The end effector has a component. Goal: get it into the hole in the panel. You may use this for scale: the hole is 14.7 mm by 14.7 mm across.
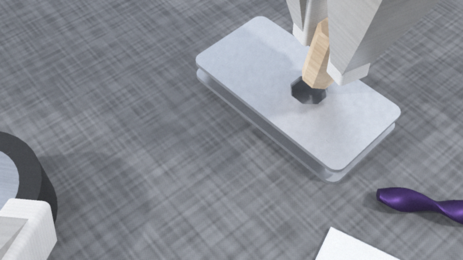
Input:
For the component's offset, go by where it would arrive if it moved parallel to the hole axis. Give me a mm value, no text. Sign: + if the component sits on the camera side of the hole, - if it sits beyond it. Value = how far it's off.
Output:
-3.9
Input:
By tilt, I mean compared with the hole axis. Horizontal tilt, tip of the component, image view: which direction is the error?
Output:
Left
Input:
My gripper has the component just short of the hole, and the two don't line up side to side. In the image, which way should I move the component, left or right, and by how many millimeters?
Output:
Left, 2.2 mm
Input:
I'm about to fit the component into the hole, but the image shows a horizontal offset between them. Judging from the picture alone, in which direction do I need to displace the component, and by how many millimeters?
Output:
Left, 2.2 mm.
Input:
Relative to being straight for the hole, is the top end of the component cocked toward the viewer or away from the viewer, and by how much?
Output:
Toward the viewer, 4°
